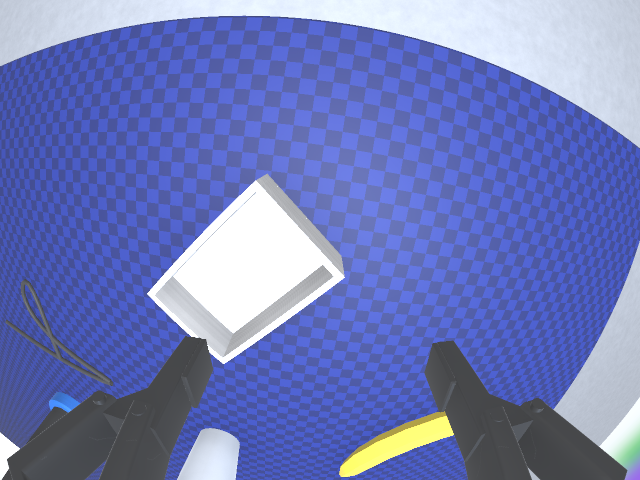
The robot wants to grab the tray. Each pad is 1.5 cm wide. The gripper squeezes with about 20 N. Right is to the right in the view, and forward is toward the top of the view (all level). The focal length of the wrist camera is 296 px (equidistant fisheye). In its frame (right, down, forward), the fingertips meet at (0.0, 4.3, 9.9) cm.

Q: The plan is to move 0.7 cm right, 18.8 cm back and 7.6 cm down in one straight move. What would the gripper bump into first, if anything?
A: The banana

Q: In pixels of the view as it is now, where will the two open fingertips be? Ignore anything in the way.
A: (284, 447) and (369, 447)
